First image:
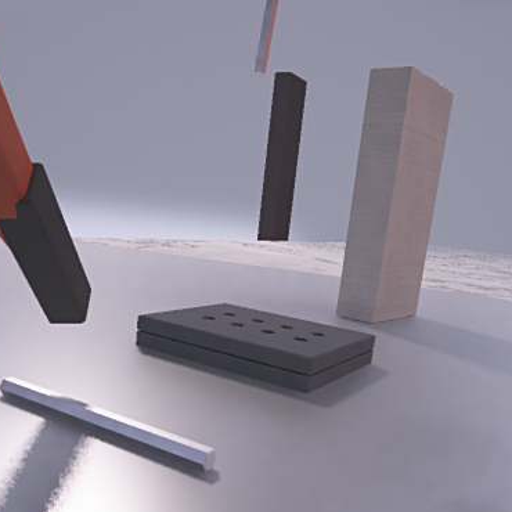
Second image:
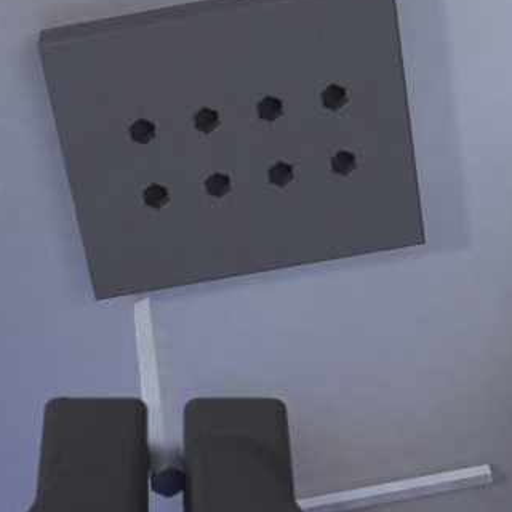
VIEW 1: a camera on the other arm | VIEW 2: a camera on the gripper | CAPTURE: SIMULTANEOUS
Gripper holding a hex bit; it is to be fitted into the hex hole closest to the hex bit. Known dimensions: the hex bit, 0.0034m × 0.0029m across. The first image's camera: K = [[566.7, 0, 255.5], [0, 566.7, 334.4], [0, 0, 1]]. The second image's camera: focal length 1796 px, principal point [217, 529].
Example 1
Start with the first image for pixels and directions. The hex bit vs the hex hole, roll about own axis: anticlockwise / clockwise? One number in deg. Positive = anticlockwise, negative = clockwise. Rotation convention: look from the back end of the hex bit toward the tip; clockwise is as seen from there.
-11

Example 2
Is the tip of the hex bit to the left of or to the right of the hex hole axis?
Right

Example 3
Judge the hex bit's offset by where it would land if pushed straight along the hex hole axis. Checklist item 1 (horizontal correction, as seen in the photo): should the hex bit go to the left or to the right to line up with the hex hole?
Left

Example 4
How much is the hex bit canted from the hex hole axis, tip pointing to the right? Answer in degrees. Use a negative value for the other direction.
-5

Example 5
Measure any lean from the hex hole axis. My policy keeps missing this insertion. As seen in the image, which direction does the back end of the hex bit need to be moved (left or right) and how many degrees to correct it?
Left, 5 degrees

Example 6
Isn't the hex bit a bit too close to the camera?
Yes

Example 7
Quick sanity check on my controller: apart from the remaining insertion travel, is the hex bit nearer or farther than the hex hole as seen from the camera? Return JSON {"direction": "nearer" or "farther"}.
{"direction": "nearer"}

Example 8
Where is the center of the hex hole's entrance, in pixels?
[229, 314]

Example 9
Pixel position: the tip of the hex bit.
[258, 73]

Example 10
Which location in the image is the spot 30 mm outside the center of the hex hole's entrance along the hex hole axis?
[241, 202]

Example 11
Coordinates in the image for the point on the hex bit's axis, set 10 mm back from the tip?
[266, 30]

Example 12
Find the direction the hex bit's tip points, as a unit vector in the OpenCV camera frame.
[-0.19, 0.96, 0.20]

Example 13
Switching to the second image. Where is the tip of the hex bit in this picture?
[148, 311]

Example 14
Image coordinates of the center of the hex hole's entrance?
[143, 132]

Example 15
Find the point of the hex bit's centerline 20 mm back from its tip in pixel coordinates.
[156, 380]

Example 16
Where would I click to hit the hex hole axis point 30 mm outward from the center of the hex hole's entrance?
[140, 210]

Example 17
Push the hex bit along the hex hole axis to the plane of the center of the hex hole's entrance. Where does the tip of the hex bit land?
[152, 130]

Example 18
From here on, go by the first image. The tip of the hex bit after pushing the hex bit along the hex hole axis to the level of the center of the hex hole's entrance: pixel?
[233, 315]

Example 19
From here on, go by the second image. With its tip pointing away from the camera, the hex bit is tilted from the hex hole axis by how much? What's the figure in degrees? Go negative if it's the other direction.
+4

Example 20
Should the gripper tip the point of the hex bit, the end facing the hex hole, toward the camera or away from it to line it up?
Toward the camera
